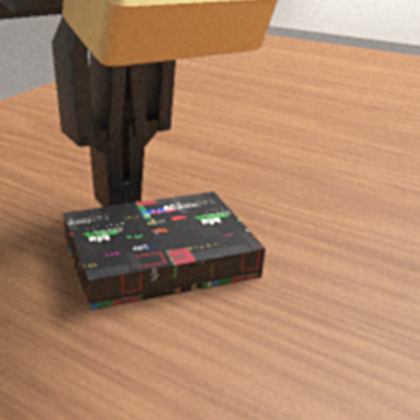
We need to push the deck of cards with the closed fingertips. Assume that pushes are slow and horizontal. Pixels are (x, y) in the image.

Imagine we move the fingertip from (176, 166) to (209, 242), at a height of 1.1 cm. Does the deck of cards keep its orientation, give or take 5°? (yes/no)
no
